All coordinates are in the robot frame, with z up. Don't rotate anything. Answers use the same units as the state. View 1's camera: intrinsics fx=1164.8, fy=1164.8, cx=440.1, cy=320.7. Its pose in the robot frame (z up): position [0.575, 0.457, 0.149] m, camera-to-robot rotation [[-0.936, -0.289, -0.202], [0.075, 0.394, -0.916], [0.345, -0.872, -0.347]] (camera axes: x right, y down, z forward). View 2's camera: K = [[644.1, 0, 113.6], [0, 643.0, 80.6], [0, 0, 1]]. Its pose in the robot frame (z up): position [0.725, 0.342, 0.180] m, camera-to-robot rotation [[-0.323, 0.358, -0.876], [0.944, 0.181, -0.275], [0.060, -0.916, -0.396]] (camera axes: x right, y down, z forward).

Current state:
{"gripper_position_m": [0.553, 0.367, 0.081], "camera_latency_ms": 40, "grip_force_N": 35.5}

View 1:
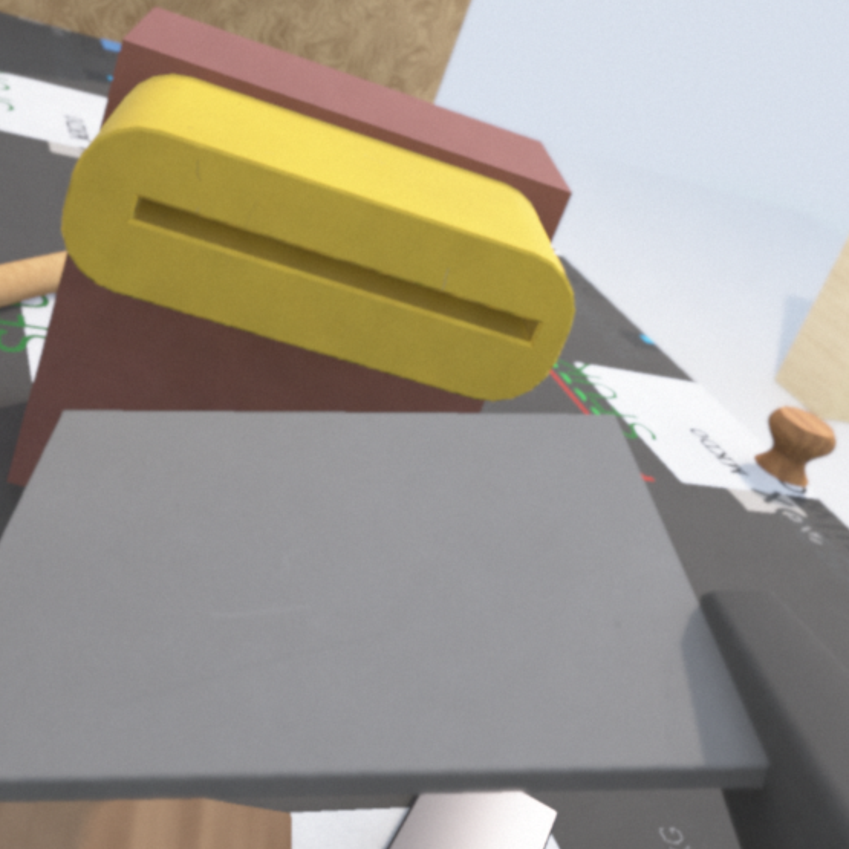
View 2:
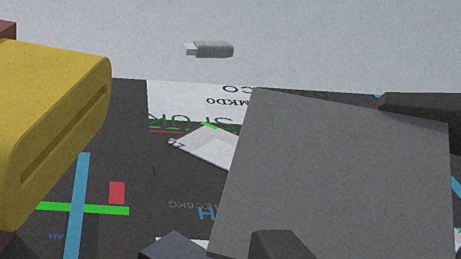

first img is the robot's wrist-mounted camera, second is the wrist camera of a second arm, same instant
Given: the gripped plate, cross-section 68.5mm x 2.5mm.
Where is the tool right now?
[0.553, 0.367, 0.081]
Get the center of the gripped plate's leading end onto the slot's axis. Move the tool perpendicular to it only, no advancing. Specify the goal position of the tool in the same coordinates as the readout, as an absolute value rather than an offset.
[0.553, 0.367, 0.081]
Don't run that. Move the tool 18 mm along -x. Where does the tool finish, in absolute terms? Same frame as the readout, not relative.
[0.535, 0.367, 0.081]
